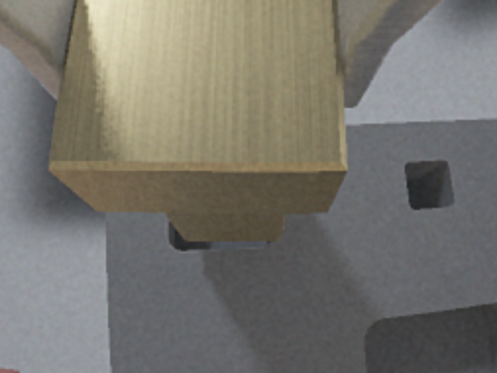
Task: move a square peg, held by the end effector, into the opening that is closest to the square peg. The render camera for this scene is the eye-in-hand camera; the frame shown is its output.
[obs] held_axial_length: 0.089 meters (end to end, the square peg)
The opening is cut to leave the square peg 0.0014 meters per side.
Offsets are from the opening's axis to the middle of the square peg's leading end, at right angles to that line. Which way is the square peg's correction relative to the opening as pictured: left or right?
Left

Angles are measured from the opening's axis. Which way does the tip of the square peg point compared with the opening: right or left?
Right

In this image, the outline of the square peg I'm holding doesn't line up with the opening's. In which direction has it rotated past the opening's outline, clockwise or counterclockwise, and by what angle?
Clockwise, 4°.

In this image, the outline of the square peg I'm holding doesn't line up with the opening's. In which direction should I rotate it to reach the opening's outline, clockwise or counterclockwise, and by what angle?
Counterclockwise, 4°.

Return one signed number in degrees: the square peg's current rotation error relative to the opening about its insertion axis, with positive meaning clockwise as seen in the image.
4

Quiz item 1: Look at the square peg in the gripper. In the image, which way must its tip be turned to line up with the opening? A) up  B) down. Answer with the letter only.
A
